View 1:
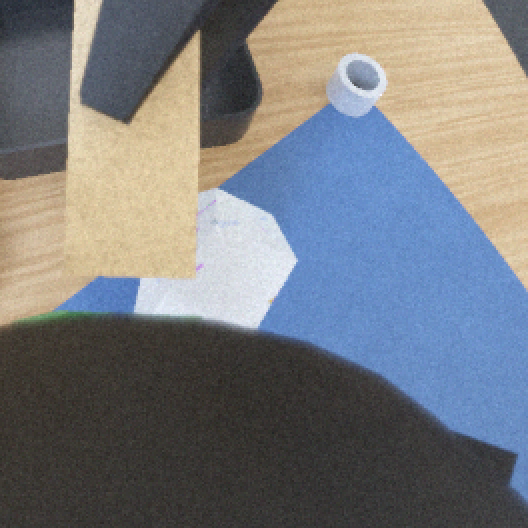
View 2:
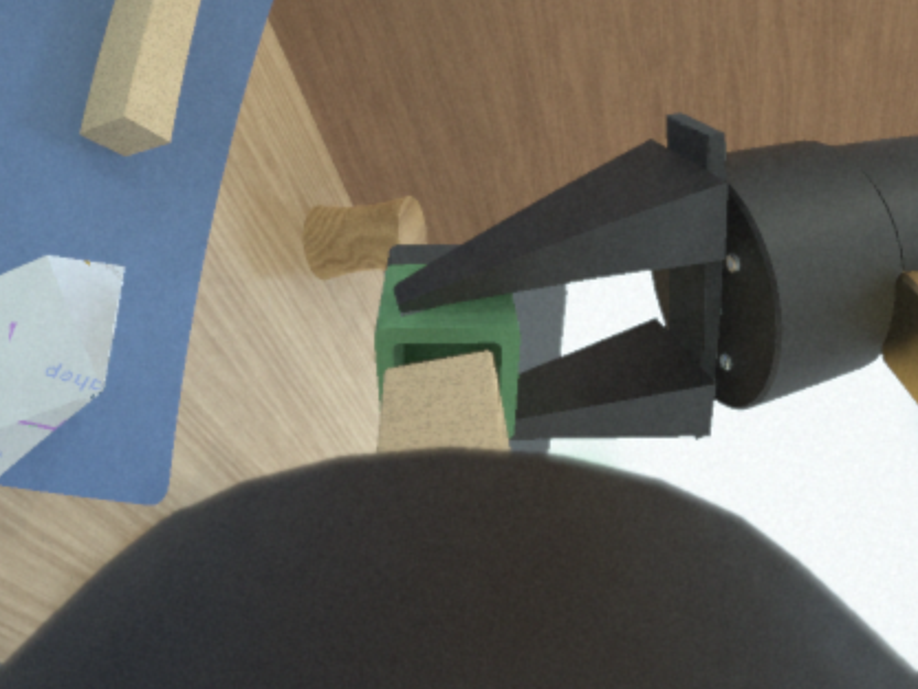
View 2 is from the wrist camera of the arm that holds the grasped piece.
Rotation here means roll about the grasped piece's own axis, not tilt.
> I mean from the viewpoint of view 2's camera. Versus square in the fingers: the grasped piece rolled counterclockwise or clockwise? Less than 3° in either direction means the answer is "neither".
counterclockwise
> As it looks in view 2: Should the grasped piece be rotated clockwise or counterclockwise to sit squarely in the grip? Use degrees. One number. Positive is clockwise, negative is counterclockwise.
11
